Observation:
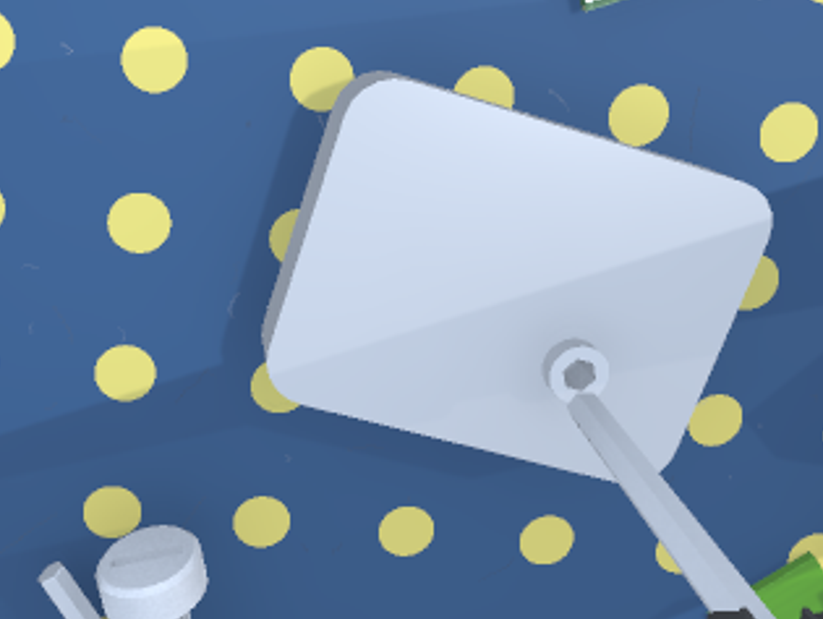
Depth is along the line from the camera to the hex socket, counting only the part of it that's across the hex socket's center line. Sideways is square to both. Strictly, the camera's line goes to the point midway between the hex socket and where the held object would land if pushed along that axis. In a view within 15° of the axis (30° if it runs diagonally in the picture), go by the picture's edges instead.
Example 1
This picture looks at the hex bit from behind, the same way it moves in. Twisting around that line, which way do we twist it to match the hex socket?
Clockwise.

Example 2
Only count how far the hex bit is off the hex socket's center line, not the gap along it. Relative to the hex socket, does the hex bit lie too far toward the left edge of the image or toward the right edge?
It lies too far toward the left edge.

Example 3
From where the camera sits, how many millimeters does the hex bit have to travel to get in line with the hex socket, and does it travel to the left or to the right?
3.0 mm, to the right

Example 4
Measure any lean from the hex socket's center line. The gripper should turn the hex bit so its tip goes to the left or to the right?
So the tip goes to the left.

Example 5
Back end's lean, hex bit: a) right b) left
b

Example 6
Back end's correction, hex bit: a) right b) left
a
